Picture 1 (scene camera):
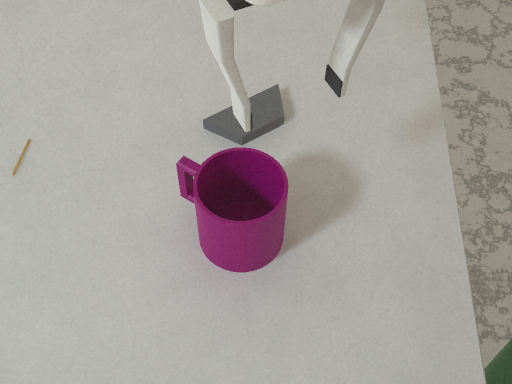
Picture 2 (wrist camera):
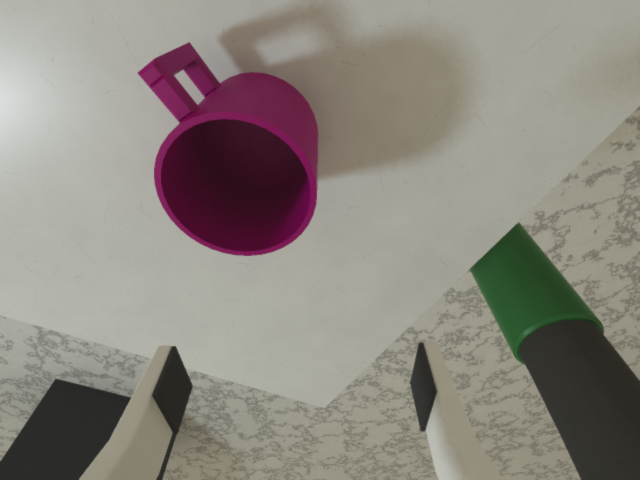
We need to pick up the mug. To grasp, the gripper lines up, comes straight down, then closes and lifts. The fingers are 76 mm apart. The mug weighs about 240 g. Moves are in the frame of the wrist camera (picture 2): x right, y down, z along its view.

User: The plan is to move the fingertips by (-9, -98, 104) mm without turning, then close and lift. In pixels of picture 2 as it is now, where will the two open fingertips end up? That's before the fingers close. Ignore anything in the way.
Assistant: (234, 150) and (355, 147)

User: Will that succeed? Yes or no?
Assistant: Yes
